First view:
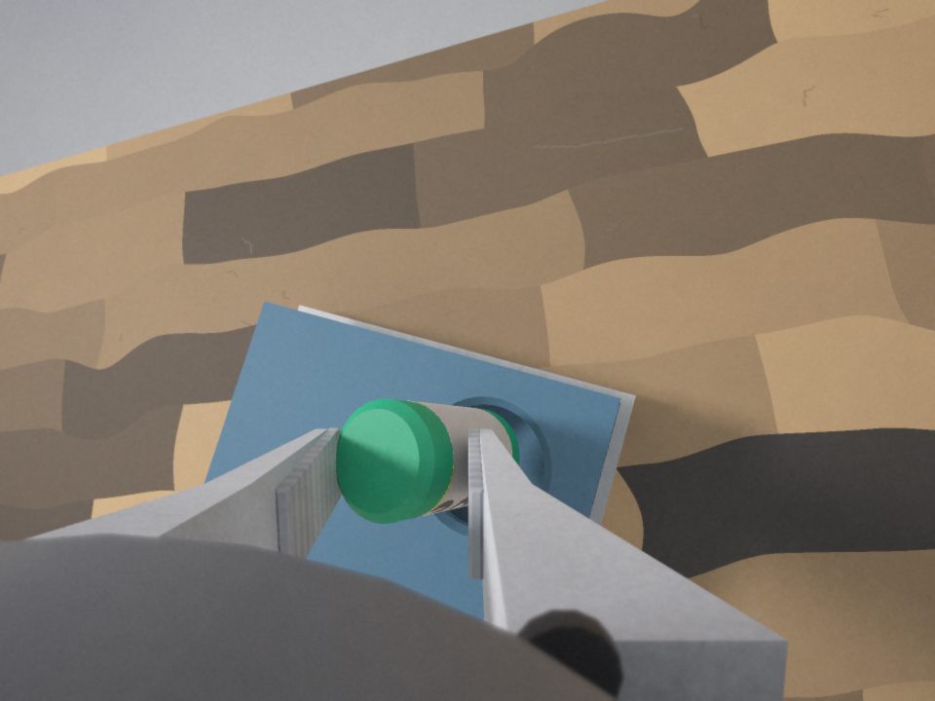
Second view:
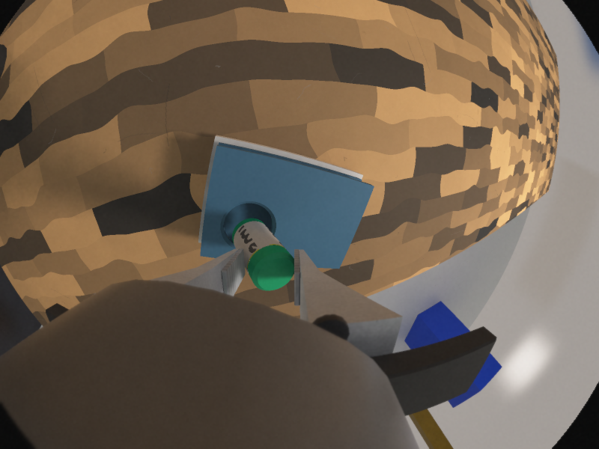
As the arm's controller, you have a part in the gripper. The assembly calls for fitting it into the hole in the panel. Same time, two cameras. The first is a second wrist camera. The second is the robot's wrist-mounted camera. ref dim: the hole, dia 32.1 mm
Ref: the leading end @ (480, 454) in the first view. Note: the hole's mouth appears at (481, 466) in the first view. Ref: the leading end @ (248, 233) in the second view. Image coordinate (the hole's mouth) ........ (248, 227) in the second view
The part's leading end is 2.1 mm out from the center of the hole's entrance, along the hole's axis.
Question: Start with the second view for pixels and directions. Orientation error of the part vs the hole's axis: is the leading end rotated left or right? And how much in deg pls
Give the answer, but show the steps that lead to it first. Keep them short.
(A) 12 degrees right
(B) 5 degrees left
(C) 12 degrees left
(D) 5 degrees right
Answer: Leading end at (248, 233)
30 mm back along its center line: (265, 259)
If it were straight, that would be at (254, 261)
The difference has a component of 11.9 px right
At about 1.92 px/mm, that's 11.9 / 1.92 = 6.2 mm
Its back end leans asin(6.2 / 30) = 12° that way, so its leading end points left
=> C
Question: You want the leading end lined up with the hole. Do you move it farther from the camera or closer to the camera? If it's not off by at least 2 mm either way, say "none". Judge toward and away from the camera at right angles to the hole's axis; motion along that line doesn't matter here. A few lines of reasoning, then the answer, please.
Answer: The second view: leading end at (248, 233), hole at (248, 227)
The first view: leading end at (480, 454), hole at (481, 466)
Let g be the gap along the axis, d the offset away from the second view's camera, and s the offset to the right in the second view
s ≈ -0.5 mm
In the second view it looks 3.7 mm out along the axis: 0.47 g + 0.88 d = 3.7
In the first view it looks -2.9 mm across the axis (down is positive): -0.99 d - 0.14 s = -2.9
Solving: g = 2.3 mm, d = 3.0 mm
=> closer
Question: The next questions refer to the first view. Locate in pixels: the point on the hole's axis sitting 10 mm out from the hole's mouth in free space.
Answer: (471, 468)
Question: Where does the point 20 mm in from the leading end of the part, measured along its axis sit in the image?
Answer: (441, 456)
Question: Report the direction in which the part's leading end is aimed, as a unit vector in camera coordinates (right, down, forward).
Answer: [0.46, 0.14, 0.87]
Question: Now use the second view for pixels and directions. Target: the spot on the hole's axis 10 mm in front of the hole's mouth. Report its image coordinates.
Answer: (250, 235)
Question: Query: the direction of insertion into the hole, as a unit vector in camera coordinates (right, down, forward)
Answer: [-0.27, -0.42, 0.87]
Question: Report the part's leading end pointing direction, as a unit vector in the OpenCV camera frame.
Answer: [-0.46, -0.39, 0.80]
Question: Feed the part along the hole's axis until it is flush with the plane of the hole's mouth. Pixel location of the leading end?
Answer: (248, 232)
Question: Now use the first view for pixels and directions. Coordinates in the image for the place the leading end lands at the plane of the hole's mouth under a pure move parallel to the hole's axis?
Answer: (482, 454)
